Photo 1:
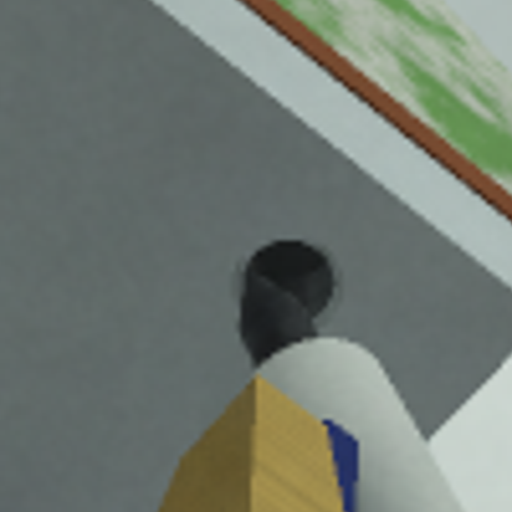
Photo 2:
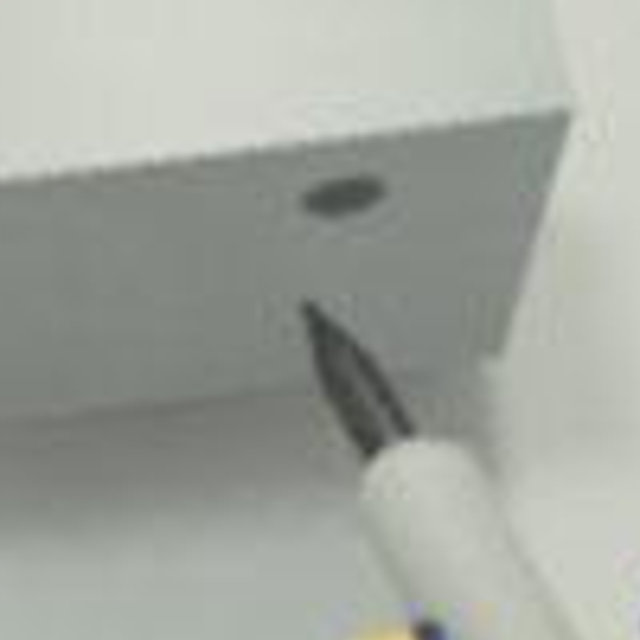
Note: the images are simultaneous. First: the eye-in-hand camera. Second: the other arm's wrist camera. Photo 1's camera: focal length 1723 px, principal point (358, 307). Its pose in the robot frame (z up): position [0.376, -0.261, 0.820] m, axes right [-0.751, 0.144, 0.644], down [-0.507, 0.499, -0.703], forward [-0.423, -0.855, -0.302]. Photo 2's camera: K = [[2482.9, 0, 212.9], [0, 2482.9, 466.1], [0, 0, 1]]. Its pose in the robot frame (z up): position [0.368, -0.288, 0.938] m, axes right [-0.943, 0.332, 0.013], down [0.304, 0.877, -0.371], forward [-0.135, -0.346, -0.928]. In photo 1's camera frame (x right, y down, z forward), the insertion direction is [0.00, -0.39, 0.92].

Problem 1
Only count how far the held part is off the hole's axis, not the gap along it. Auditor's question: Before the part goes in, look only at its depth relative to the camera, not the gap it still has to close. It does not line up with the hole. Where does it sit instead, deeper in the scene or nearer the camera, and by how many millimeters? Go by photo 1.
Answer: Nearer the camera, 4 mm

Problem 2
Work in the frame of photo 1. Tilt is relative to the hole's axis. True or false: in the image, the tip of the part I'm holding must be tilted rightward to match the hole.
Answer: True

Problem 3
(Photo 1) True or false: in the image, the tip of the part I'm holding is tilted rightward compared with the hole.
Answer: False

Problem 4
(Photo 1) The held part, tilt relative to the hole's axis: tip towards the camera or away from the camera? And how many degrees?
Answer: 5° towards

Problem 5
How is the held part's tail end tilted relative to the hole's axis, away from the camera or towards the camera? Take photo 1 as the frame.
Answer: away
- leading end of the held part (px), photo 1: (248, 274)
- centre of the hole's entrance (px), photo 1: (288, 286)
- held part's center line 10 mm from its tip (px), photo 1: (288, 354)
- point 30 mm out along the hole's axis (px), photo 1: (265, 506)
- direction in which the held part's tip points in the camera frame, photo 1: [-0.29, -0.48, 0.83]
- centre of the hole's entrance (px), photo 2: (346, 203)
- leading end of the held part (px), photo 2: (305, 301)
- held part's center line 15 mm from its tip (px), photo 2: (407, 476)
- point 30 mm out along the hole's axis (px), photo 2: (421, 602)
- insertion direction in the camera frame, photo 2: [-0.15, -0.92, 0.37]
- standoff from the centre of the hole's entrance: 8 mm
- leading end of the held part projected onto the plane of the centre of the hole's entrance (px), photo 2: (287, 198)
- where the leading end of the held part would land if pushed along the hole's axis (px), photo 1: (255, 229)
